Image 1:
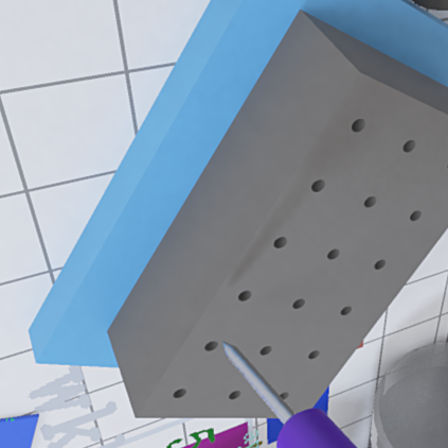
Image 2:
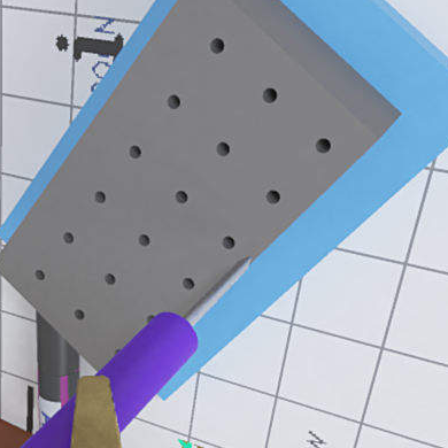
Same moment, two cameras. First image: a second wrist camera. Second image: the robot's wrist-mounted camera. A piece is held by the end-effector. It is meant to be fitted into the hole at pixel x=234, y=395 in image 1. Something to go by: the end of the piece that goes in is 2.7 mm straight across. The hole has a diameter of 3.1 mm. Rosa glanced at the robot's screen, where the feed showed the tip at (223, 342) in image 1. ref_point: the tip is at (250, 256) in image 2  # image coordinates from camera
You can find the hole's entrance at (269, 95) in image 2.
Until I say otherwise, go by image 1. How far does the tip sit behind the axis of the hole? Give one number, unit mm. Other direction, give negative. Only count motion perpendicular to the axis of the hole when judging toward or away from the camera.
-32

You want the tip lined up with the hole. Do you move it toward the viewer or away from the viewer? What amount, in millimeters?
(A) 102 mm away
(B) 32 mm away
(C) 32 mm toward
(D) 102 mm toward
B

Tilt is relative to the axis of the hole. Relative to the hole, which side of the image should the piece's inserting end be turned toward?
Right

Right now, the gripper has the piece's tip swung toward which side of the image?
Left

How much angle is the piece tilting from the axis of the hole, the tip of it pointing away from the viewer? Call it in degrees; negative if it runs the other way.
11

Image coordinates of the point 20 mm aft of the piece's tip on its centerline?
(271, 397)

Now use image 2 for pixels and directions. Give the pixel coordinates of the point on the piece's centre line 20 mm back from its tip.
(203, 305)

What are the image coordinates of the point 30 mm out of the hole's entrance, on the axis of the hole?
(219, 124)

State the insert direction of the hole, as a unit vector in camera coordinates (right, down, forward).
[0.49, -0.40, 0.77]

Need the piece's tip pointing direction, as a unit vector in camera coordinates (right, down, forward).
[0.61, -0.54, 0.58]

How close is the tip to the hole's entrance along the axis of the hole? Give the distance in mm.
9 mm

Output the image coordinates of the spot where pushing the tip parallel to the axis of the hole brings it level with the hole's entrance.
(263, 243)

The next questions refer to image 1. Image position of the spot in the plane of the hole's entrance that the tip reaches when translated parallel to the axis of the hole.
(209, 312)

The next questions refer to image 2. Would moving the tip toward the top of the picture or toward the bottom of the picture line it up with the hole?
up

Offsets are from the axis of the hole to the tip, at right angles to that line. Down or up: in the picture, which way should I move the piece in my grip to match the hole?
up

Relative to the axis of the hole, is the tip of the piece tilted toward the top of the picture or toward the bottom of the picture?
up

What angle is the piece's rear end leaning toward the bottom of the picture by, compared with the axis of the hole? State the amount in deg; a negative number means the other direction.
12
